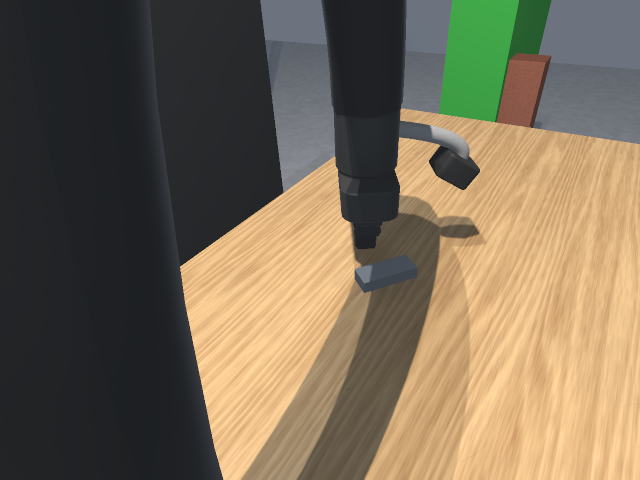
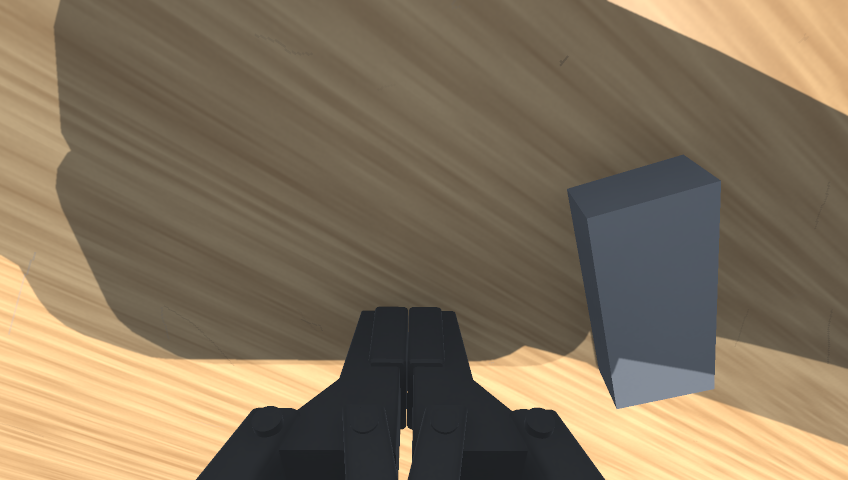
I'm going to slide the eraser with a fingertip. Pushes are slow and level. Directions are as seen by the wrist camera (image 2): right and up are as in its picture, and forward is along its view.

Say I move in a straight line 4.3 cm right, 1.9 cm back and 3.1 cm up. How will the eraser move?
It slides, and turns clockwise by about 35° (seen from above).

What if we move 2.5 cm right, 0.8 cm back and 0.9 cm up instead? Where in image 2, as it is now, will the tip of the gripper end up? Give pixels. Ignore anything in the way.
(524, 309)

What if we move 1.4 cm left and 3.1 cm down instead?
(345, 478)
